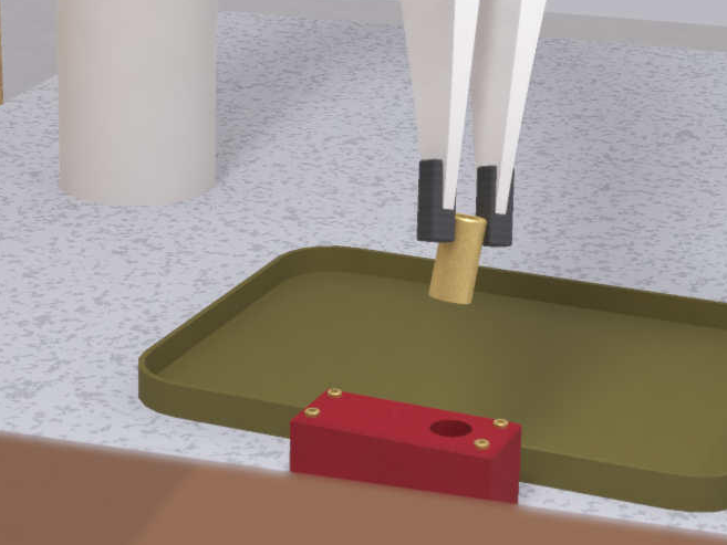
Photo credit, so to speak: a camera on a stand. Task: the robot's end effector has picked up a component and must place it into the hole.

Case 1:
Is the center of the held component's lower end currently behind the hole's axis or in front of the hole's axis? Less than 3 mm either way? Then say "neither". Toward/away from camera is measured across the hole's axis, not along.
In front
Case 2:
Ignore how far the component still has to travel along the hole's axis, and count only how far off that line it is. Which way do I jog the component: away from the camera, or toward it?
away
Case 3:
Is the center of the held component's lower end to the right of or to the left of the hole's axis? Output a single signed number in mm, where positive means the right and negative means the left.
-1.8
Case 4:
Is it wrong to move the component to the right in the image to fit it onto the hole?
No
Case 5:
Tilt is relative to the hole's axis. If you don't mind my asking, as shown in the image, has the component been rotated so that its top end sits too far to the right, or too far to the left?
Its top end sits 9° too far to the right.
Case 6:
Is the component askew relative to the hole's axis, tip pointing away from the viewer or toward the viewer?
Toward
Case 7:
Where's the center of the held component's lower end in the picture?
(449, 298)
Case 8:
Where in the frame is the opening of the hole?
(450, 428)
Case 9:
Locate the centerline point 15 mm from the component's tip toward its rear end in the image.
(458, 252)
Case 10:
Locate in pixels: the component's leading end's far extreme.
(449, 294)
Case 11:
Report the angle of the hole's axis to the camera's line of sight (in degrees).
66
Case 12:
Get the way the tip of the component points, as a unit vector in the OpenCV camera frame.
[-0.18, 0.97, 0.16]
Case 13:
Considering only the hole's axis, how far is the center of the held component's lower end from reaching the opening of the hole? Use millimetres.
46.1 mm
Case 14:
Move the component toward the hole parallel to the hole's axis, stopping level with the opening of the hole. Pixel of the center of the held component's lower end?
(445, 432)
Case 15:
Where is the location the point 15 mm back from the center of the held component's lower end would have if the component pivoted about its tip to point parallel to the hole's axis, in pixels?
(451, 253)
